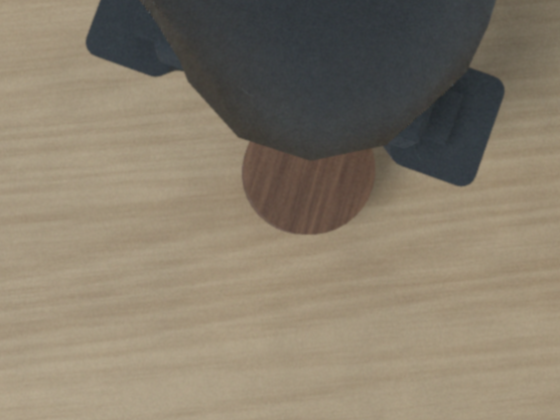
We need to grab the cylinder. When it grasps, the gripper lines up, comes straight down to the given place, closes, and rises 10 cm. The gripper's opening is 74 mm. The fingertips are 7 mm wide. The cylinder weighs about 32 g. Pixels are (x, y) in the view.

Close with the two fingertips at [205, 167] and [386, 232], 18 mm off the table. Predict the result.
It's held firmly, and lifts cleanly.
